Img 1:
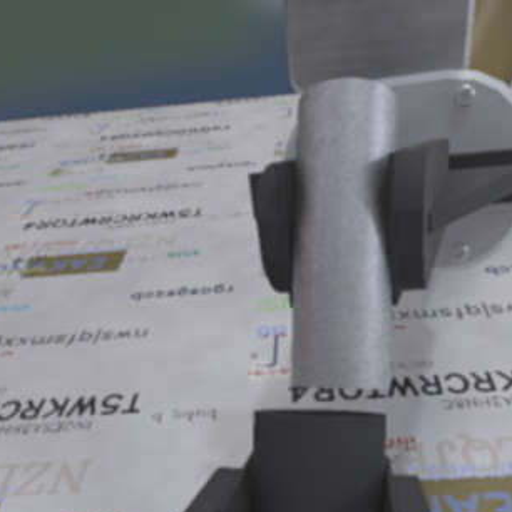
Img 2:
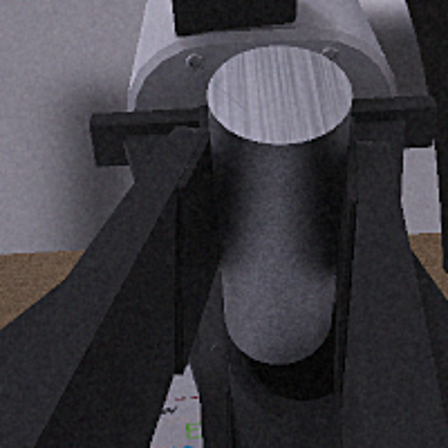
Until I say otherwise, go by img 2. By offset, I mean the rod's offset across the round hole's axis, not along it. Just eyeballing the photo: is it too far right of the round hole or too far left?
It's too far left.

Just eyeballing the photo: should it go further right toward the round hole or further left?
It should go further right.

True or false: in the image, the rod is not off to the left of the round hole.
False

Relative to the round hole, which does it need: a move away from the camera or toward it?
toward
